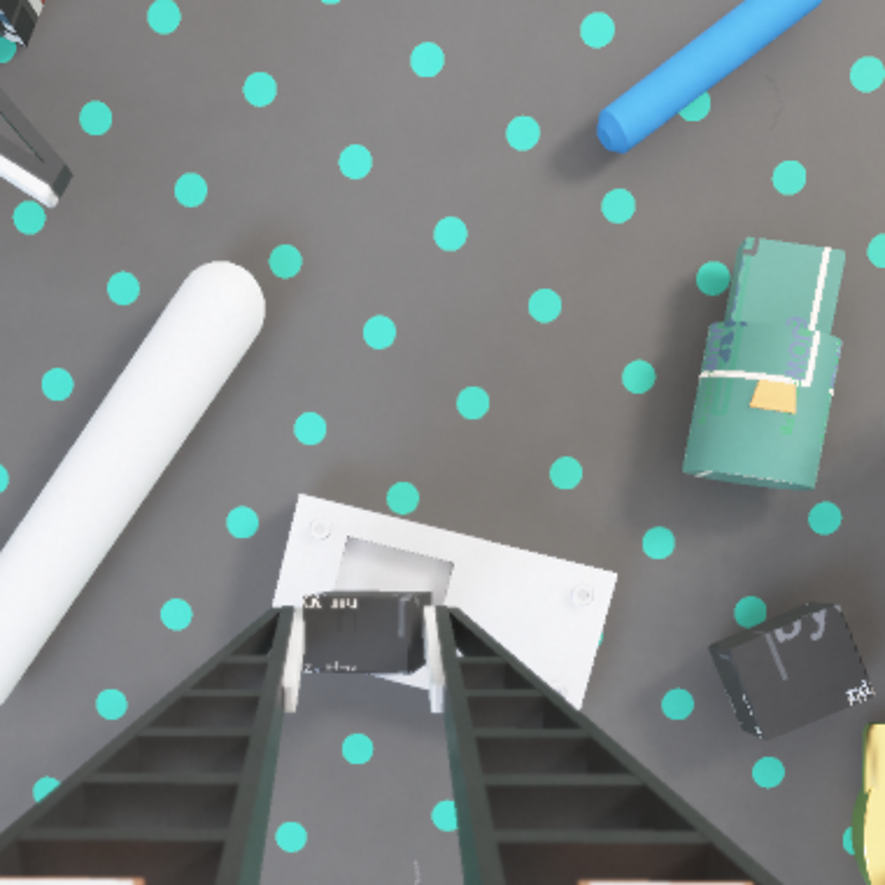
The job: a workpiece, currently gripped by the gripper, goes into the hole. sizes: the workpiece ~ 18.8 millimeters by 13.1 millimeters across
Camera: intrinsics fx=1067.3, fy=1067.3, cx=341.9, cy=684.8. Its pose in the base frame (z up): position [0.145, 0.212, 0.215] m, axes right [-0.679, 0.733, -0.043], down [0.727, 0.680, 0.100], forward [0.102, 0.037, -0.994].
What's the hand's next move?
Swing the workpiece's back end 11° right, pivoting on its leading end. Turn it 14° clockwise, as seen from its back end. Move the workpiece 1.6 mm right and 6.9 mm up in the image. Then slide it straight in.
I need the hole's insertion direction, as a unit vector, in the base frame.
[0.00, 0.00, -1.00]
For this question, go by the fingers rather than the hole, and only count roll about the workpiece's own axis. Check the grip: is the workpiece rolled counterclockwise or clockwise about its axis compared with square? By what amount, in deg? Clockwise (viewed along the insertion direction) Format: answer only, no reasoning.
0°
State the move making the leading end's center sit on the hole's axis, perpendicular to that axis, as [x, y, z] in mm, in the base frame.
[-6.2, -3.6, 0.0]
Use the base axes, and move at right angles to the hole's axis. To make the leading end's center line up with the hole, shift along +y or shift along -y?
-y
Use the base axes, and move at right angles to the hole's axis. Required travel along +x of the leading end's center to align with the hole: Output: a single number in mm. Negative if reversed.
-6.2
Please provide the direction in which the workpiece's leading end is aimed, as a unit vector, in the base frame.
[-0.16, 0.12, -0.98]
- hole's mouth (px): (390, 588)
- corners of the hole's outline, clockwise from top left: (347, 535), (454, 562), (434, 640), (327, 613)
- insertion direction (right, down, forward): [0.04, -0.10, 0.99]
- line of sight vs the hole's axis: 1°
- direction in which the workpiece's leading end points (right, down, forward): [0.24, -0.13, 0.96]
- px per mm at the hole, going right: 5.2
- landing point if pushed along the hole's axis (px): (382, 624)
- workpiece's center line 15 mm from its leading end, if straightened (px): (381, 629)
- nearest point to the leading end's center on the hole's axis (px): (390, 588)
